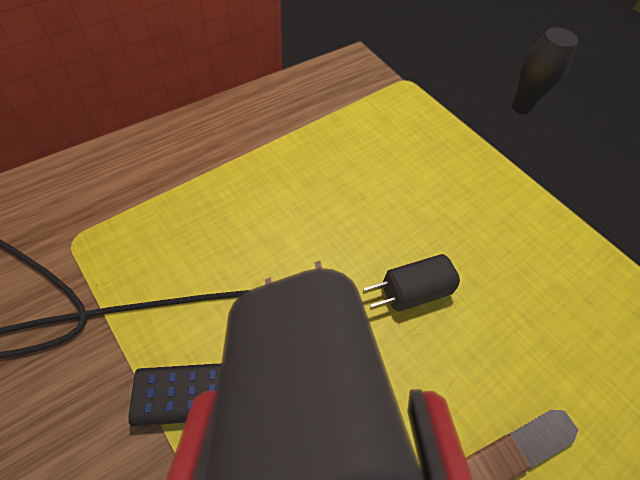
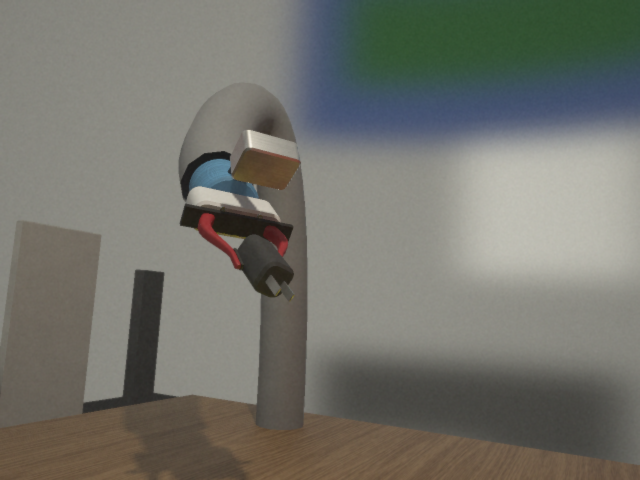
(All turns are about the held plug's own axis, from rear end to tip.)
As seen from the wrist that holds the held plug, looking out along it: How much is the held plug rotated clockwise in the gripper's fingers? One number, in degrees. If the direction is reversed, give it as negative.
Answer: -18
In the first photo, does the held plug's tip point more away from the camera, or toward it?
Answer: away
